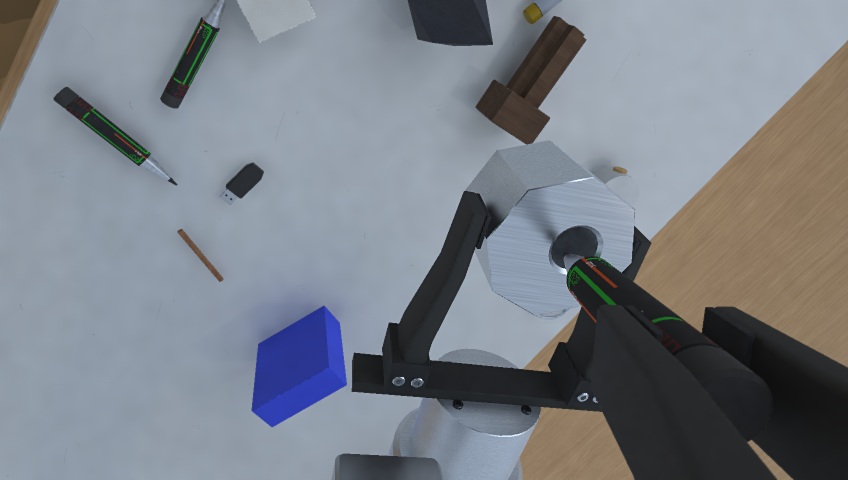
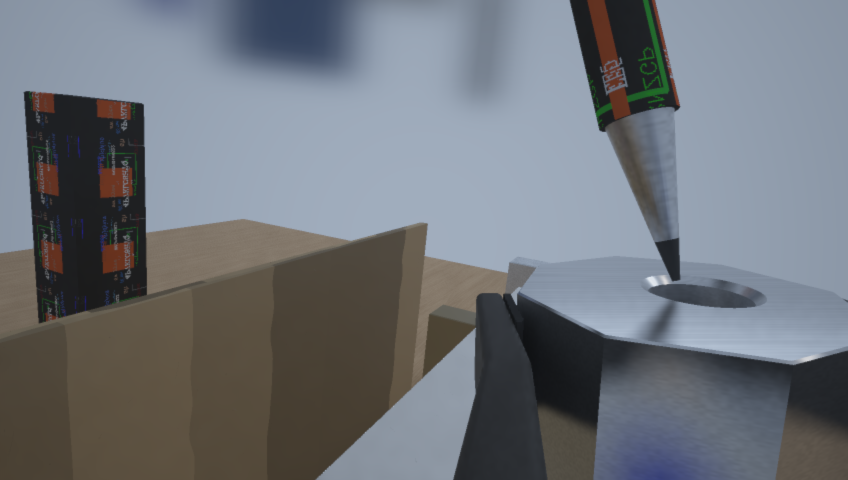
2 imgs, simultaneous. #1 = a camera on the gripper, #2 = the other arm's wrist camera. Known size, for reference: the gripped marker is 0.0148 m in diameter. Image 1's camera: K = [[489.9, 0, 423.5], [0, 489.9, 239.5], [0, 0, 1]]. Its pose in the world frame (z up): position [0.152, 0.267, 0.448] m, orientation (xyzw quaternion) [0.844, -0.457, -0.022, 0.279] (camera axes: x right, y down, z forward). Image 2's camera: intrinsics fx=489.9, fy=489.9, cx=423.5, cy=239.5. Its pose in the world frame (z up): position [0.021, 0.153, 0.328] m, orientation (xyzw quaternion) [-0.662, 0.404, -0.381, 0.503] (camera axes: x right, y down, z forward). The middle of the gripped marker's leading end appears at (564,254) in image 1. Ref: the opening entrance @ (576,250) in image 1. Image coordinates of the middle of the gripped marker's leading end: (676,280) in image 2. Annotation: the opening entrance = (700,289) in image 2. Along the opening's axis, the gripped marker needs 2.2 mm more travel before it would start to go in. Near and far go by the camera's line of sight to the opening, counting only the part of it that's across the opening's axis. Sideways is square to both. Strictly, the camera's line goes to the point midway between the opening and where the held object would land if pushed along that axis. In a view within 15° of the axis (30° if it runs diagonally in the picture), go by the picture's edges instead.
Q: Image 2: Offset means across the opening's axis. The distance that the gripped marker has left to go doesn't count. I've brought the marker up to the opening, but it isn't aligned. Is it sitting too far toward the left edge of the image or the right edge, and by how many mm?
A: The left edge, 4.2 mm
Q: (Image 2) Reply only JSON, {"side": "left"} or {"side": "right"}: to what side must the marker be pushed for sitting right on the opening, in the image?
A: {"side": "right"}
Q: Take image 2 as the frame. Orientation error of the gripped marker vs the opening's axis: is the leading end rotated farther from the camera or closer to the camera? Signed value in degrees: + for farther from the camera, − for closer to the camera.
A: -6.4
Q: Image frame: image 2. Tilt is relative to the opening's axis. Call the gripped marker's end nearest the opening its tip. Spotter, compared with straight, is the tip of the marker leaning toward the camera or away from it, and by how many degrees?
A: Toward the camera, 6.4°
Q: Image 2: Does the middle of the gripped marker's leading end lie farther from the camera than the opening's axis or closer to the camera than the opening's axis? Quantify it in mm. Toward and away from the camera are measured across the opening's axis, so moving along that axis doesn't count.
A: 3.8 mm closer
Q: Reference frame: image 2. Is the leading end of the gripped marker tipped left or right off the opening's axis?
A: right
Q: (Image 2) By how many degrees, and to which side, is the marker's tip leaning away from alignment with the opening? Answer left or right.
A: 17.2 degrees, right
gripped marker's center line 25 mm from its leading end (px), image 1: (583,272)
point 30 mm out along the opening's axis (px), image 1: (612,295)
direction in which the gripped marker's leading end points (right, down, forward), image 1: [0.02, -0.21, 0.98]
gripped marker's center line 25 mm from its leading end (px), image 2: (646,154)
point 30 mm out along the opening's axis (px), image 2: (718,132)
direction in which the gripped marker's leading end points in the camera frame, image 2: [0.21, 0.98, -0.04]
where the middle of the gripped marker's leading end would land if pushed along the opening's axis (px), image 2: (674,291)
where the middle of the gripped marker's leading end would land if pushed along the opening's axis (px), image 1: (561,251)
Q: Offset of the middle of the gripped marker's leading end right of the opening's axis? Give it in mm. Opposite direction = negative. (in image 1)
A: -4.3
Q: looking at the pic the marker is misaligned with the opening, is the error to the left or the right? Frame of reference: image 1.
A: to the left
